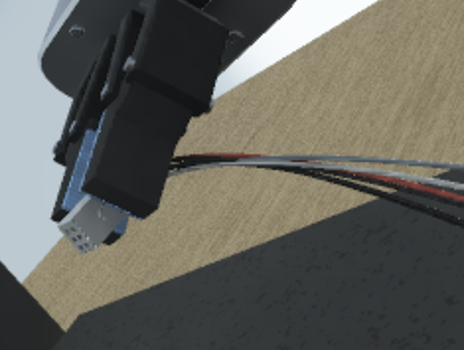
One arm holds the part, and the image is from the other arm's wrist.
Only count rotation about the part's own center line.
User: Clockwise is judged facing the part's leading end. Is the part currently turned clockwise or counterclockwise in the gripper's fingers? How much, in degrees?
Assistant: 9° clockwise
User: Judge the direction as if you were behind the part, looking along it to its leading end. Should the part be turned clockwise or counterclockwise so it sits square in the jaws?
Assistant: Clockwise
